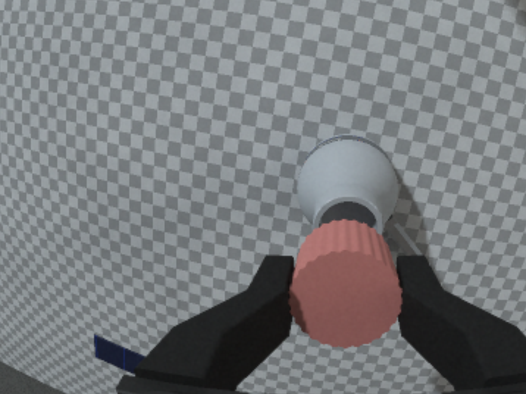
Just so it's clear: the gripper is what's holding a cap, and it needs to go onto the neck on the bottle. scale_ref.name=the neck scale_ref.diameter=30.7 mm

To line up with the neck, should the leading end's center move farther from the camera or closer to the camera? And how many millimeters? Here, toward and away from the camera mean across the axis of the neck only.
Closer, 2.4 mm
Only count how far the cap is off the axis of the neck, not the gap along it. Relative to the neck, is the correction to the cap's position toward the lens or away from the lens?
Toward the lens
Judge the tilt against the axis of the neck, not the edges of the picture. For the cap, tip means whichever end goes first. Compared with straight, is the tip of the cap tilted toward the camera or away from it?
The tip is tilted 6° away from the camera.
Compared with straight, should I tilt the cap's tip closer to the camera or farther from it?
Closer to the camera.
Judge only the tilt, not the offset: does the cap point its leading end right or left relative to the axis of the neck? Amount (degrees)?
Left, 1 degree
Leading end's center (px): (344, 263)
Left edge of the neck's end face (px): (313, 228)
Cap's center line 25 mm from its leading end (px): (345, 295)
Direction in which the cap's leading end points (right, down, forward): [-0.01, -0.18, 0.98]
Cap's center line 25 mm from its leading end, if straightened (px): (344, 303)
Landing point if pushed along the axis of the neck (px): (344, 233)
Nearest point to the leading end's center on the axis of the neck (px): (348, 258)
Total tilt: 6 degrees
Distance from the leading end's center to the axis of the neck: 2.8 mm
